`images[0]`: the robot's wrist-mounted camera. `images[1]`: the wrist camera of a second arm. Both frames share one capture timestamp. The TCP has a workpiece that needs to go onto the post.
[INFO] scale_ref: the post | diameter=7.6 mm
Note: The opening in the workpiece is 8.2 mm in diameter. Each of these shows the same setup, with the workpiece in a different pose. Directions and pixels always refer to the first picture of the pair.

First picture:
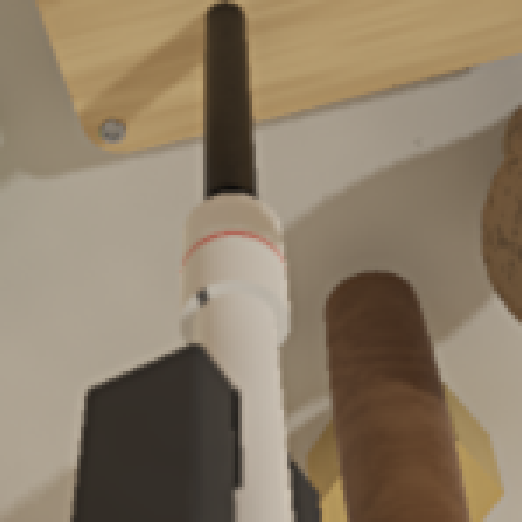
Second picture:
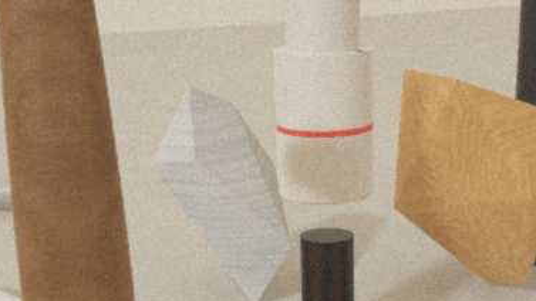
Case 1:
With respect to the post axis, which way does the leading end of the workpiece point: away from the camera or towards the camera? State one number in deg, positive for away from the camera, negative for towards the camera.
0

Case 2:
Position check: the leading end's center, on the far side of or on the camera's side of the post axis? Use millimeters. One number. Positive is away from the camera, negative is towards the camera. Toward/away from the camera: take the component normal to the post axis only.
0.0

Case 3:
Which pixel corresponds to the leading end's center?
(232, 234)

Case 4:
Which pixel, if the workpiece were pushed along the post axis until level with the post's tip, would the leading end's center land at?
(231, 209)

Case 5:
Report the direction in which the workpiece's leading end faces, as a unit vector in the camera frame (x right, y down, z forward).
[0.00, -0.36, 0.93]

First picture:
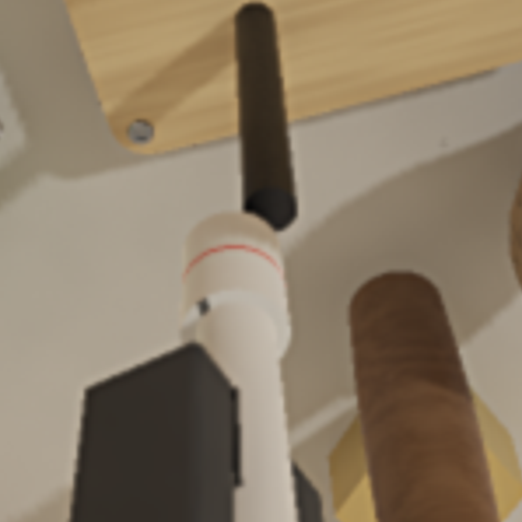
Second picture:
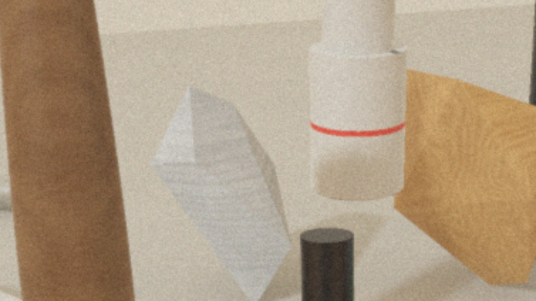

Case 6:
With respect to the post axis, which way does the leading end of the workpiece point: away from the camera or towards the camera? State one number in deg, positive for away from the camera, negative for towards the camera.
4

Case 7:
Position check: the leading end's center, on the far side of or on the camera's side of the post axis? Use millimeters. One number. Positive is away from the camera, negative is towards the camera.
2.7

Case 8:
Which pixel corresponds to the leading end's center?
(231, 252)

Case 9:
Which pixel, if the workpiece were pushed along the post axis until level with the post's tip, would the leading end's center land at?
(230, 229)

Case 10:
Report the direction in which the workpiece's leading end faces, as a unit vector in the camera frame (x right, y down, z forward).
[-0.01, -0.29, 0.96]

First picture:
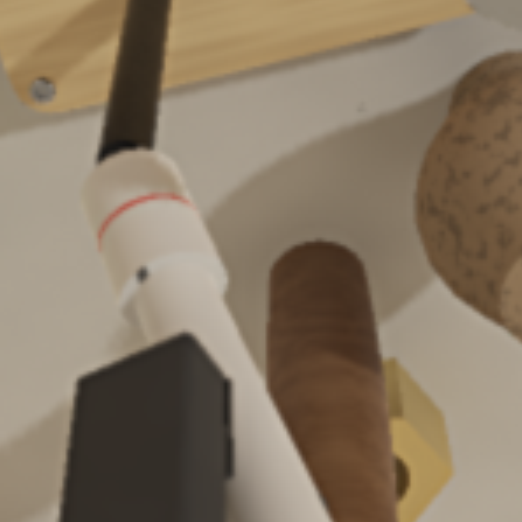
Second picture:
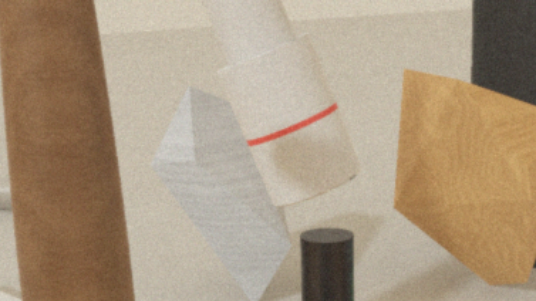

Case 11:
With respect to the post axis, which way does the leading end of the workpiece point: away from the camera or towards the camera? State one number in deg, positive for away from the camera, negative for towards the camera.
-6

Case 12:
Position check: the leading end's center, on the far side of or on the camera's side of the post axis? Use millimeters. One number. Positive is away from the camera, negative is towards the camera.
-1.1

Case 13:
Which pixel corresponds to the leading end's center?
(129, 188)

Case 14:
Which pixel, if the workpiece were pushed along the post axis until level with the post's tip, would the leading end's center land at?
(133, 159)

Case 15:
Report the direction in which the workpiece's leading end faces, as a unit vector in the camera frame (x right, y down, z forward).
[-0.31, -0.49, 0.82]

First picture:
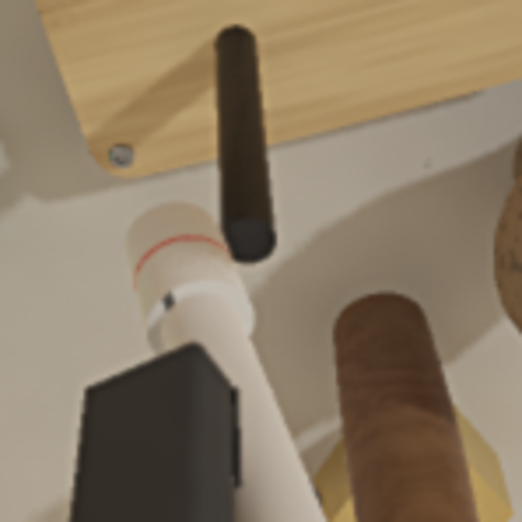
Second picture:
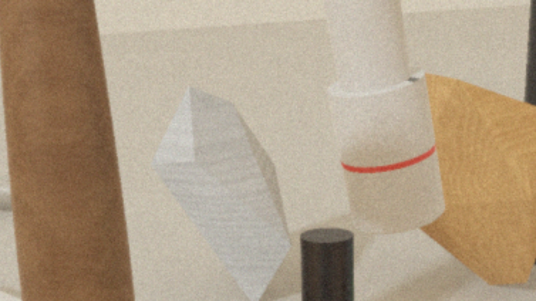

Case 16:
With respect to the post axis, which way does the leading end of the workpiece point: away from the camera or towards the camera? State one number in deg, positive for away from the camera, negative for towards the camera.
2

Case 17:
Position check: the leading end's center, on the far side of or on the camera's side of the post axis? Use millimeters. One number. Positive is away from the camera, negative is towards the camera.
-1.5

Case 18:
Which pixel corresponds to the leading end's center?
(172, 243)

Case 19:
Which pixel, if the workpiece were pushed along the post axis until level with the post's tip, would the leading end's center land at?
(172, 234)

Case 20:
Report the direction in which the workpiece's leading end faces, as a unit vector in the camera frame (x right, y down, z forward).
[-0.20, -0.31, 0.93]

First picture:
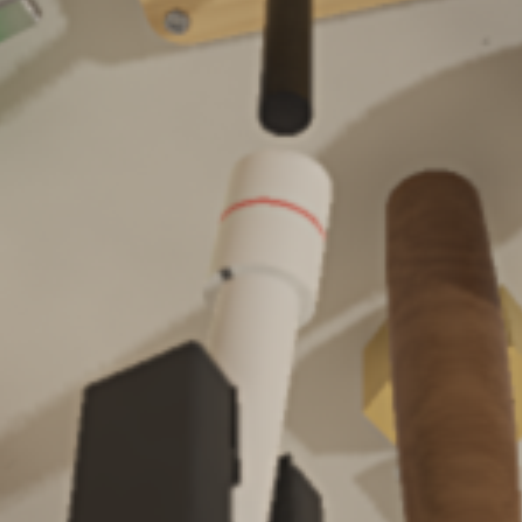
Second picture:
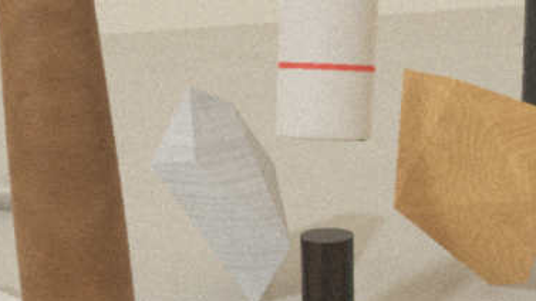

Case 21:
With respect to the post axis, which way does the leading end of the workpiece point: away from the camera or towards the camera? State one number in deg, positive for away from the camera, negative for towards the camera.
-7

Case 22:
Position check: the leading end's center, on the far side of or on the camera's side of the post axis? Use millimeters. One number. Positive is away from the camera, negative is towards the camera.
1.6

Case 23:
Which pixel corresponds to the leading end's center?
(280, 184)

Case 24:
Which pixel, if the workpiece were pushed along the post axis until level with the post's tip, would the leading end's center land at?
(283, 124)

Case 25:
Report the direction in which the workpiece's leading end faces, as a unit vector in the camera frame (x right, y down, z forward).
[0.17, -0.56, 0.81]
